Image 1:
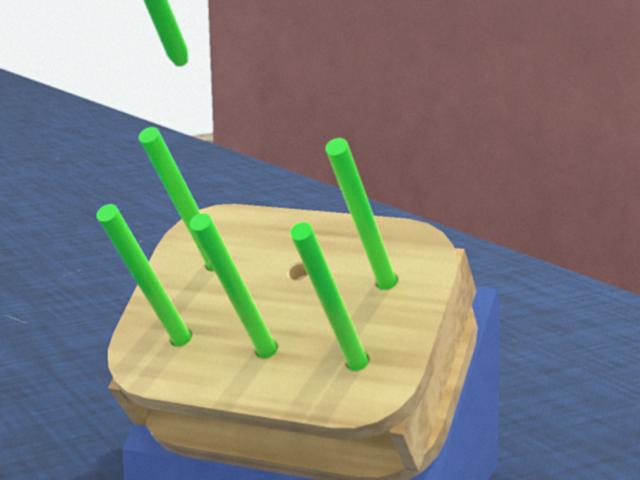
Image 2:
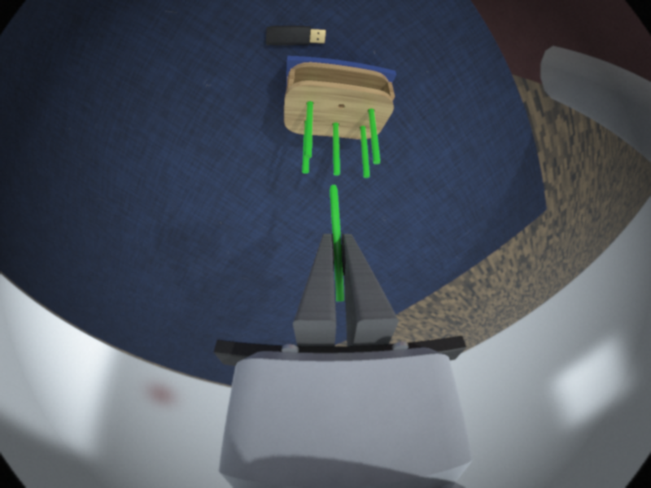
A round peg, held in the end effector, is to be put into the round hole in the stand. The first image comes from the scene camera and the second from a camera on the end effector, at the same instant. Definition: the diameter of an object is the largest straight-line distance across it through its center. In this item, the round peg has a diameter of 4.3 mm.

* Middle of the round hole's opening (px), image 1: (298, 271)
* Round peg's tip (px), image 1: (181, 61)
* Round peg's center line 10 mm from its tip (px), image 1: (165, 23)
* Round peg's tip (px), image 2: (333, 186)
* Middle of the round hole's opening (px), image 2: (341, 106)
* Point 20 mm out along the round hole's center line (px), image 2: (342, 128)
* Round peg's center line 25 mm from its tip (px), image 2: (336, 229)
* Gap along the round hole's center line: 62.4 mm
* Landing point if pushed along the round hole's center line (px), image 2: (332, 103)
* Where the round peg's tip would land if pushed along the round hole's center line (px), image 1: (274, 261)

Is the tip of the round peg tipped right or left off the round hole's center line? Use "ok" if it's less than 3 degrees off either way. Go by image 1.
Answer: ok

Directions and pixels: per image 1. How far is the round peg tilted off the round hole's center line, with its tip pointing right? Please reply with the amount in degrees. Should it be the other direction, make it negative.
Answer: -2

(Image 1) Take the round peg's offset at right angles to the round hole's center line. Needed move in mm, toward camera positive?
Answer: 5.9 mm

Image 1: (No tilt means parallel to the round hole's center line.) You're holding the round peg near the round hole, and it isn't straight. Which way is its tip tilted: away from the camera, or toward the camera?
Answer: away

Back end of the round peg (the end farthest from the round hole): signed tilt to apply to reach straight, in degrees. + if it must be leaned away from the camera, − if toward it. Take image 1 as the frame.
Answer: 3°

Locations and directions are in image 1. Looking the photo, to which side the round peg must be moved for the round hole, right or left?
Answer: Right

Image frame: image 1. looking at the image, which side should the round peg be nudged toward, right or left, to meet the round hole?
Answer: right

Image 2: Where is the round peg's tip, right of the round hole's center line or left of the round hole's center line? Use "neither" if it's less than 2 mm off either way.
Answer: Left
